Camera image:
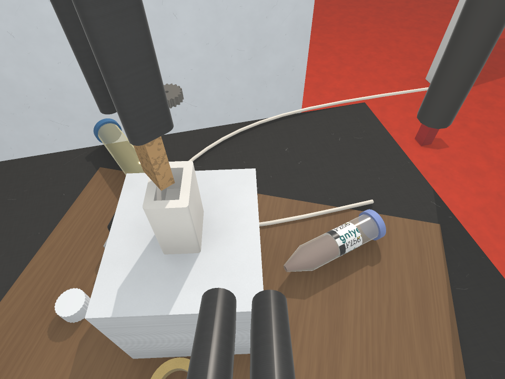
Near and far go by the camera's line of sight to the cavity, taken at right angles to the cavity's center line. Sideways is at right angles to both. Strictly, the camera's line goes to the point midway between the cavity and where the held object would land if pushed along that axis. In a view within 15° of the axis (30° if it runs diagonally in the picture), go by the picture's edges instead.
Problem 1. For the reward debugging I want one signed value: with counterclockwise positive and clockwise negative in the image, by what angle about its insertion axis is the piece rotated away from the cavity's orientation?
39°

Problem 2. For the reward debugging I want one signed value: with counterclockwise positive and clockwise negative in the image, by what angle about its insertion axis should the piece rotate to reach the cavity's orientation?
-39°

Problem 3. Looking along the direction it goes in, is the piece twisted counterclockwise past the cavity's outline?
Yes.

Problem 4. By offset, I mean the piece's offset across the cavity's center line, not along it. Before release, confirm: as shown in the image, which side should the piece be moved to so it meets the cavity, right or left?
Right
